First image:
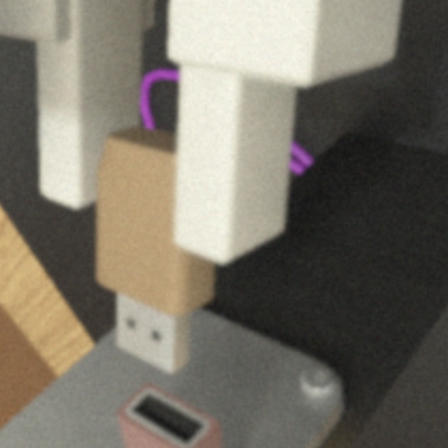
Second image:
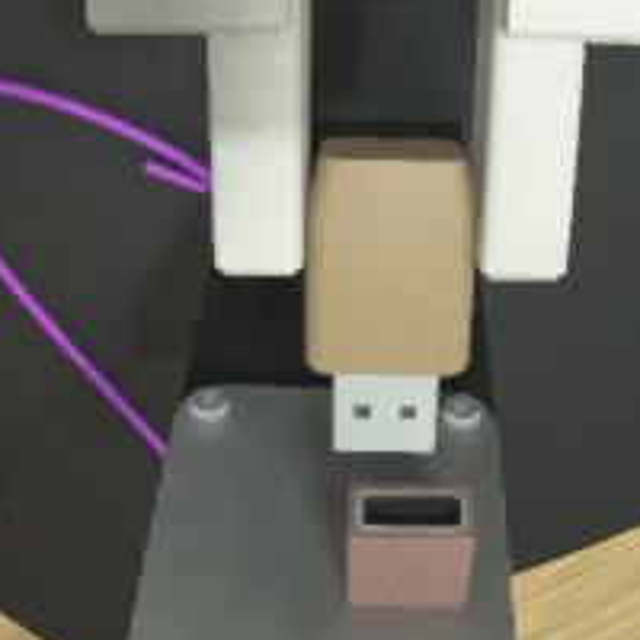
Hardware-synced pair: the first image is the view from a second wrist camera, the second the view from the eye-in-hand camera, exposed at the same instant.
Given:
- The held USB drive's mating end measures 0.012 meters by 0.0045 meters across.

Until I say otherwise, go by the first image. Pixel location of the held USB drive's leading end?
x=151, y=354
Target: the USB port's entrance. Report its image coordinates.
x=166, y=417
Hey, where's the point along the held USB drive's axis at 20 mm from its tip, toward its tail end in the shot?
x=154, y=243
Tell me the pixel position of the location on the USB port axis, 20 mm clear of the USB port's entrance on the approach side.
x=148, y=328
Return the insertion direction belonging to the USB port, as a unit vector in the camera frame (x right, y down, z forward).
[0.17, 0.85, 0.50]
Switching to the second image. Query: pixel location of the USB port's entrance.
x=411, y=511
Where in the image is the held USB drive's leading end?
x=383, y=442
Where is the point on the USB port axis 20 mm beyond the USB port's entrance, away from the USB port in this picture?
x=420, y=402
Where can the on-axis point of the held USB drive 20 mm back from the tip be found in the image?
x=388, y=292
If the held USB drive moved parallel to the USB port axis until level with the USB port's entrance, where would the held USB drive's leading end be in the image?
x=380, y=492
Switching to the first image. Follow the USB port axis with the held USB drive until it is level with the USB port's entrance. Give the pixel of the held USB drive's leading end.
x=160, y=395
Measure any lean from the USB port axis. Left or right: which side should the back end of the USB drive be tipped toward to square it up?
Left
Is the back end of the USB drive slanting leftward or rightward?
It slants rightward.
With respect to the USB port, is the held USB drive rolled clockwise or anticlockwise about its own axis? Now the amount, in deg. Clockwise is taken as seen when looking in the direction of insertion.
0 deg
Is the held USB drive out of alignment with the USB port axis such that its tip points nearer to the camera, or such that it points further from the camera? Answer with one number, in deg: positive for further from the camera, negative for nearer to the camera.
-10
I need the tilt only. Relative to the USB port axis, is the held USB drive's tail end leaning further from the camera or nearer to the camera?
Further
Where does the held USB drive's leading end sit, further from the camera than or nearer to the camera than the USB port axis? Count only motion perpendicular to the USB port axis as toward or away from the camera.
Further
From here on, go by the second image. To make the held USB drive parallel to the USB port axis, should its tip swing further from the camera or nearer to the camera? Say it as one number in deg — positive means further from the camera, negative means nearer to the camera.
16
